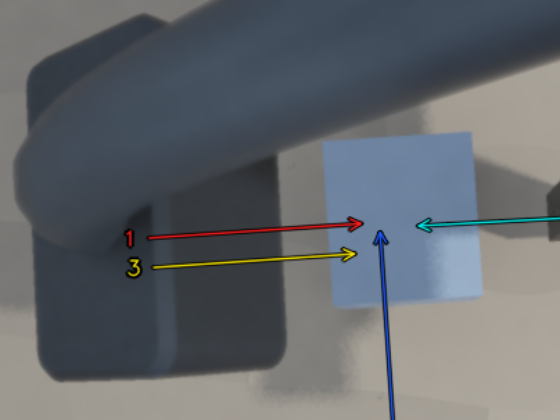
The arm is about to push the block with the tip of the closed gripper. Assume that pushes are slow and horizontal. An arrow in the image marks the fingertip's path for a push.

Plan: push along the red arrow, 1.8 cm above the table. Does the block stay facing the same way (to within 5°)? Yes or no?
Yes
